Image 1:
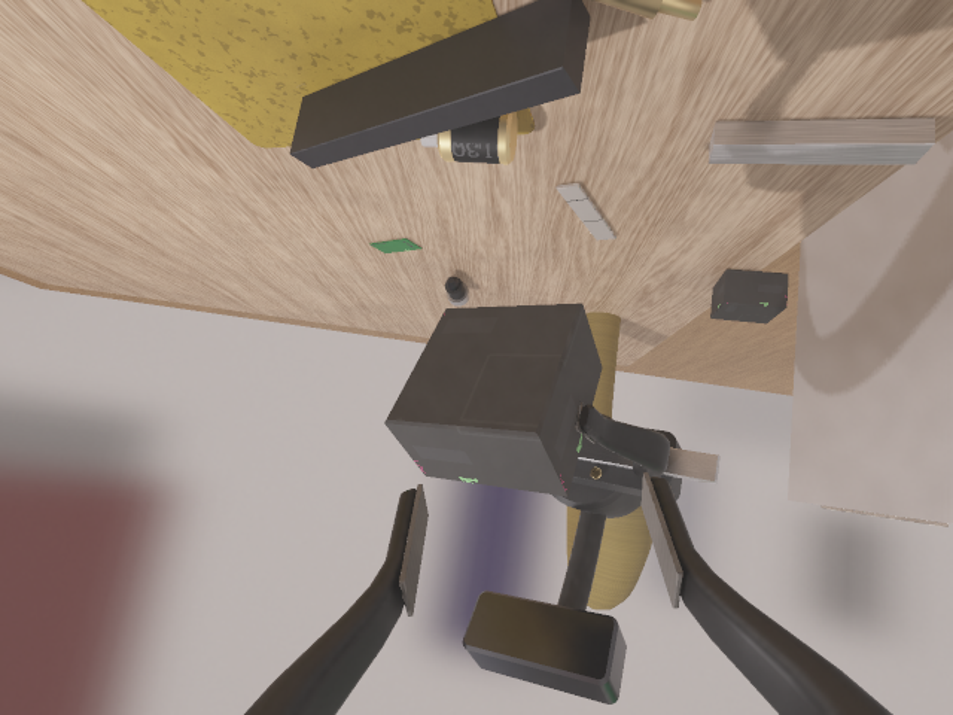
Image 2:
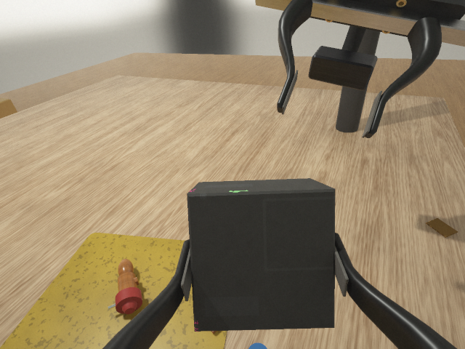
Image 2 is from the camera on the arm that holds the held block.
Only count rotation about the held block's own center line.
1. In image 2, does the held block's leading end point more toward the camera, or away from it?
Away

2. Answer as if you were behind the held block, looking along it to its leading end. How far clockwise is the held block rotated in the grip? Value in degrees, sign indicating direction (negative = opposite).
2.4
